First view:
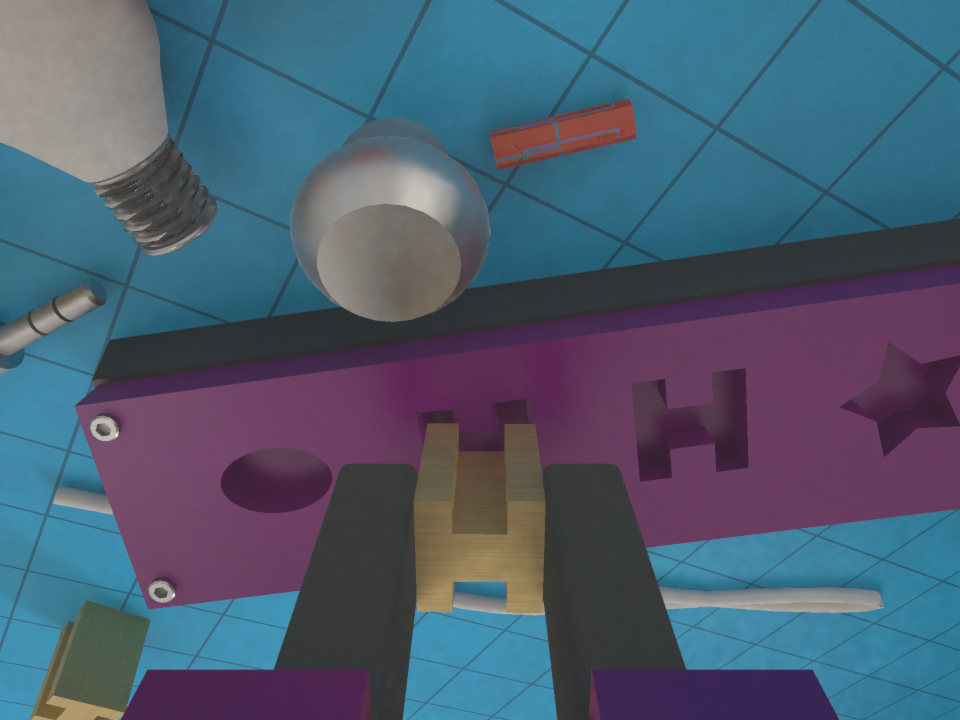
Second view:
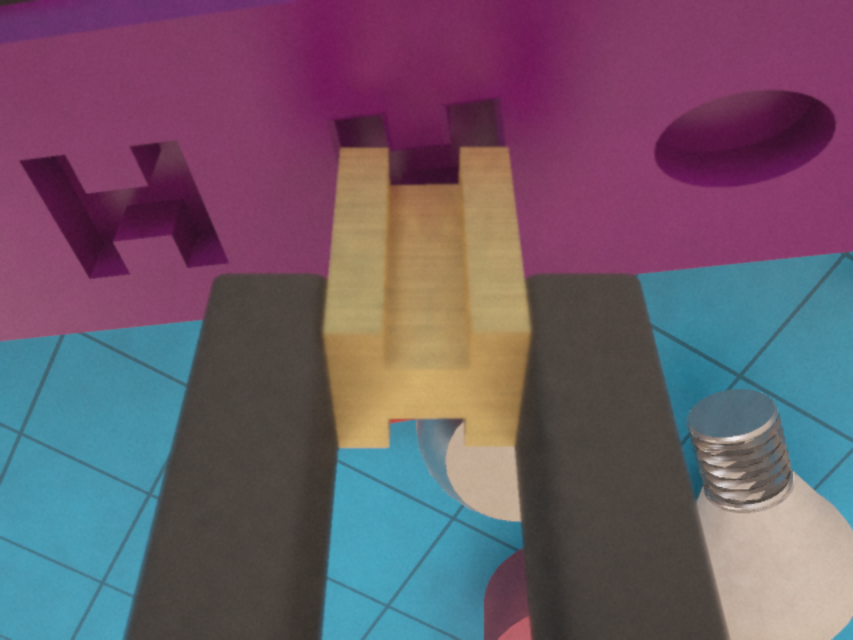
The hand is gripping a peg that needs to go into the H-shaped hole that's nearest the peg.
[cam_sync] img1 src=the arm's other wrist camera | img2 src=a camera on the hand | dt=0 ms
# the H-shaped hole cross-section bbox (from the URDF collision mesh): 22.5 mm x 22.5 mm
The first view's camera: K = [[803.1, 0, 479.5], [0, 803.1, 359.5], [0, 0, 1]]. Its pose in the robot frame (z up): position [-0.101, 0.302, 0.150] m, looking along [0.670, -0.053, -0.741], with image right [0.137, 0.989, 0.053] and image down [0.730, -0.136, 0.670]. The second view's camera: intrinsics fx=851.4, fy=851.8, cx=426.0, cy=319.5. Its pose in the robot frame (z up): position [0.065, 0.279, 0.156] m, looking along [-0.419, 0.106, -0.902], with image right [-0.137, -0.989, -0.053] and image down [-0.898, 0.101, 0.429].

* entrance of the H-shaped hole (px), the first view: (480, 454)
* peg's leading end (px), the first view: (481, 472)
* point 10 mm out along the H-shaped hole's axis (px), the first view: (481, 477)
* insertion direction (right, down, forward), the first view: [0.00, -0.36, 0.93]
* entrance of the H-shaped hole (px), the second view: (425, 179)
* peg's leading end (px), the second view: (424, 211)
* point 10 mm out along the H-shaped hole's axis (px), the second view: (424, 223)
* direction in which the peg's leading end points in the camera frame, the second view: [-0.01, -0.75, 0.66]
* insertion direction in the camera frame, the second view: [0.00, -0.72, 0.69]
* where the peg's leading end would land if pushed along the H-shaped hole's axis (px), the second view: (424, 178)
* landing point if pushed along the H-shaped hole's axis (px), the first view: (481, 454)
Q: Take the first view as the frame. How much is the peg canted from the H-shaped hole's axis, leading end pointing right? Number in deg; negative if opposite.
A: 1
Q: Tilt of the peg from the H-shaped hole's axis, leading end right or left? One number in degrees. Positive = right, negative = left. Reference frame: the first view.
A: 1
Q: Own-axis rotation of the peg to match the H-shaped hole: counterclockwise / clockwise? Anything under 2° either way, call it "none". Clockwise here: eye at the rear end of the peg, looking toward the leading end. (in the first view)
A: counterclockwise
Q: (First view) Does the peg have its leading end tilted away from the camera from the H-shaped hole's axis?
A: yes
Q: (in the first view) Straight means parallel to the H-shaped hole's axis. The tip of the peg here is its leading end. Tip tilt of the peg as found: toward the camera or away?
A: As found, the tip is tilted 2° away from the camera.
